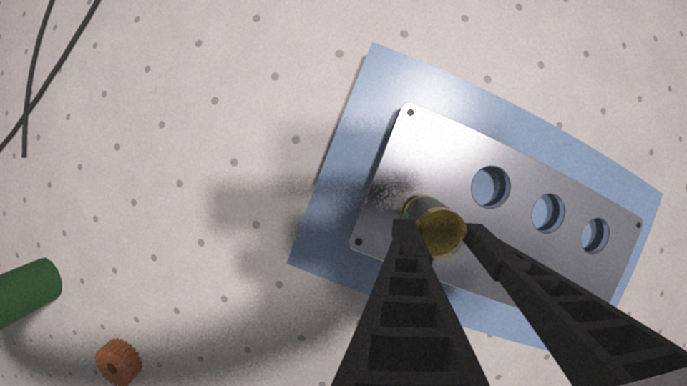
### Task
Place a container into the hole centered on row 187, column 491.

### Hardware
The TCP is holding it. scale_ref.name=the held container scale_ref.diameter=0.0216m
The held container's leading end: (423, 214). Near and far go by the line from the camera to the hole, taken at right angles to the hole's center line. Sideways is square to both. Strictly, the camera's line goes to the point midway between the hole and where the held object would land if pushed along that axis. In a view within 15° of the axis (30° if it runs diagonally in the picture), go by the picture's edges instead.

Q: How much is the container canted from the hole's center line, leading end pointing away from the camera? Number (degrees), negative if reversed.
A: 0
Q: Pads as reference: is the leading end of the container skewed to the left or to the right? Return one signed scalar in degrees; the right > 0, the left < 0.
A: 0
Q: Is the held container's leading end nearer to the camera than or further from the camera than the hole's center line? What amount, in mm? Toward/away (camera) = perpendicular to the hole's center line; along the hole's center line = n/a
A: 30.2 mm nearer
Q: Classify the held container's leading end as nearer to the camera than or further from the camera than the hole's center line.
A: nearer
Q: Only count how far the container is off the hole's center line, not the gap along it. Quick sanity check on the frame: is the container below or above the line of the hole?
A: Below
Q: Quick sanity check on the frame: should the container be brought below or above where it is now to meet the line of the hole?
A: Above
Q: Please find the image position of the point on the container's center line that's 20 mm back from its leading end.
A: (430, 222)
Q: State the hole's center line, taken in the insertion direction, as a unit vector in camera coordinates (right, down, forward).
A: [0.04, -0.12, 0.99]
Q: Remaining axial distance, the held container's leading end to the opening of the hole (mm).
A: 7.8 mm
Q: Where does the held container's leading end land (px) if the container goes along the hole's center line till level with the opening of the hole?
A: (420, 212)
